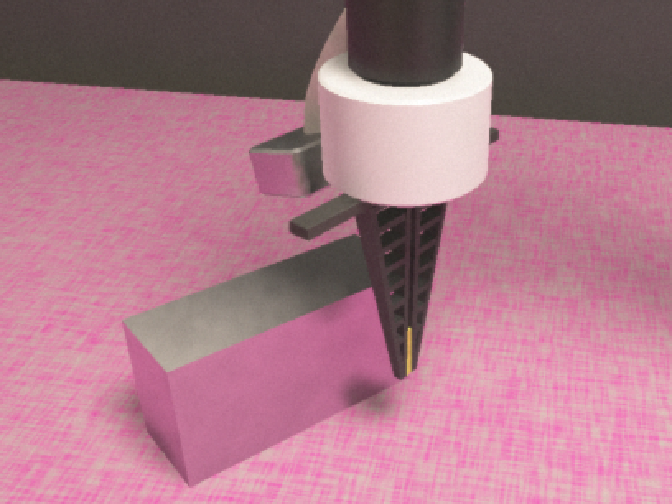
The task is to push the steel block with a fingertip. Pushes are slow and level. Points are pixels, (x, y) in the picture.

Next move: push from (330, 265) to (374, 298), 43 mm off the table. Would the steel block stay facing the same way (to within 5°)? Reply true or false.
false

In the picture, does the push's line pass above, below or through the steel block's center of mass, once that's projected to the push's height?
Above it
